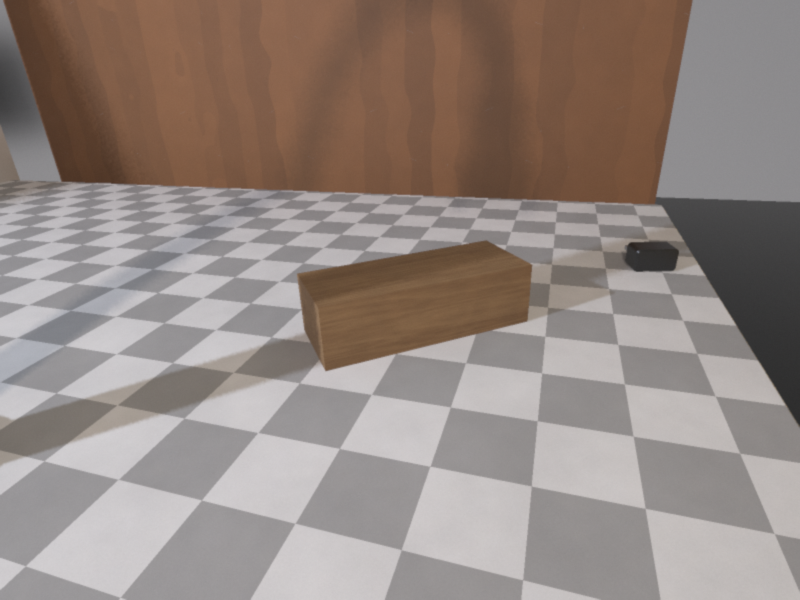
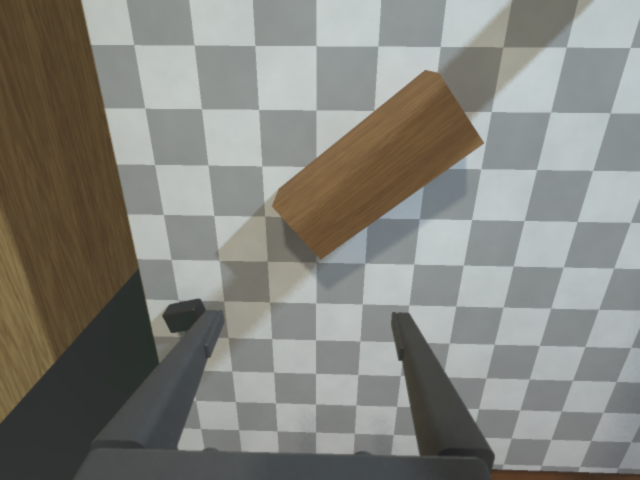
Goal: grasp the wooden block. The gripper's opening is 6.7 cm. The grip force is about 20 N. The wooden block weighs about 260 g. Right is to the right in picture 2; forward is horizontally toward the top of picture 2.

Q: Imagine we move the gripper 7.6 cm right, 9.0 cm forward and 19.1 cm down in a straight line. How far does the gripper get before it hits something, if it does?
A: All the way
